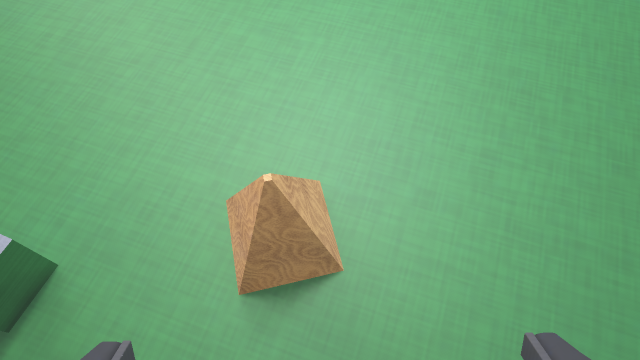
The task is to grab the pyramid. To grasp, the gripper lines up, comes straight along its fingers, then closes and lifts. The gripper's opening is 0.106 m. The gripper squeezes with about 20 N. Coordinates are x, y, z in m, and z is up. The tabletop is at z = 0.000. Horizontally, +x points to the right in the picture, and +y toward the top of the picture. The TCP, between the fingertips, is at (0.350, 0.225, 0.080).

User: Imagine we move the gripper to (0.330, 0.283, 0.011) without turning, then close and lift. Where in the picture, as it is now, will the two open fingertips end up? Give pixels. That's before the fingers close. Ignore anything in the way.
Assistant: (177, 241) and (394, 236)

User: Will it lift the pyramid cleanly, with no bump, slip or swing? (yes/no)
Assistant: yes

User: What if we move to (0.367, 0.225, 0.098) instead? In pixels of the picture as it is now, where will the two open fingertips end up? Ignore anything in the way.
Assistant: (171, 339) and (625, 330)

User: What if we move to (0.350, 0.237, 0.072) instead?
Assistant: (152, 309) and (502, 302)
